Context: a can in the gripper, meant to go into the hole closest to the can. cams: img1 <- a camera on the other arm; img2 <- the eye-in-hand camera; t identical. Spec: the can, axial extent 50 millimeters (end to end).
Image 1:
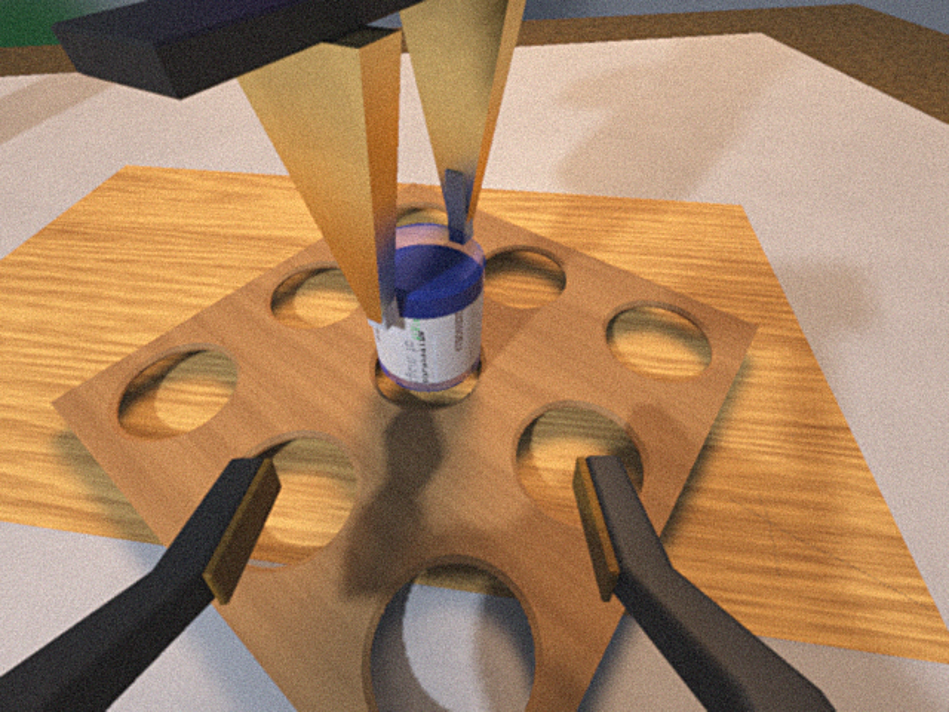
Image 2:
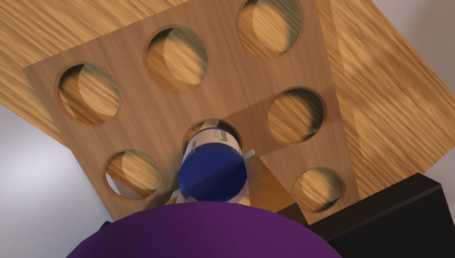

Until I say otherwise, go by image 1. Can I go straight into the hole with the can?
Yes. It's lined up and straight, so push it straight in.
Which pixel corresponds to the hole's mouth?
[428, 362]
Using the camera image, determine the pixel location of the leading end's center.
[430, 354]
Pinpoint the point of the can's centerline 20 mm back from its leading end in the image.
[427, 319]
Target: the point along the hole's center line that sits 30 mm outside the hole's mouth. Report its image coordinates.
[421, 311]
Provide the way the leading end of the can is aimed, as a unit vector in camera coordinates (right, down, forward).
[-0.02, 0.66, 0.75]
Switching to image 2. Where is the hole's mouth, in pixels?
[212, 147]
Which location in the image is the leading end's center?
[213, 151]
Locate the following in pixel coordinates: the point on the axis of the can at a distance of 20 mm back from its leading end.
[213, 161]
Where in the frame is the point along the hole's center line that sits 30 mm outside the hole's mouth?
[211, 163]
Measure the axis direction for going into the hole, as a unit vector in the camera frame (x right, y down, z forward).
[-0.04, -0.25, 0.97]
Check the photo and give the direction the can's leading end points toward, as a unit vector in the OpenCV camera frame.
[-0.08, -0.24, 0.97]
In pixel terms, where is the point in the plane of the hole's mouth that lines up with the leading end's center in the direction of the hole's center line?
[213, 149]
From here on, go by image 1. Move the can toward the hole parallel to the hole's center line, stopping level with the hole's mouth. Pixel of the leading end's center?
[431, 363]
